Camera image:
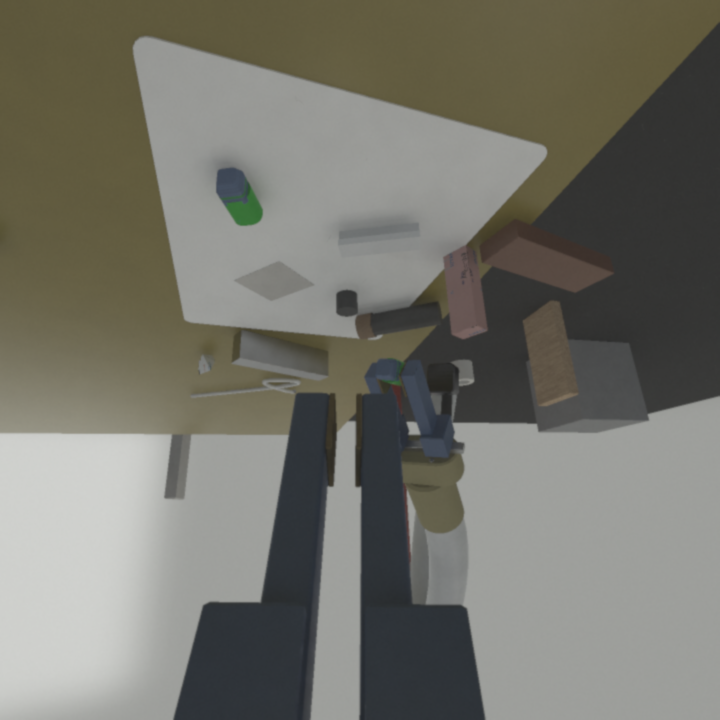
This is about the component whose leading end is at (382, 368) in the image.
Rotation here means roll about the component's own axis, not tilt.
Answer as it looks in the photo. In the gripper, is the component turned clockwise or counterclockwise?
Clockwise
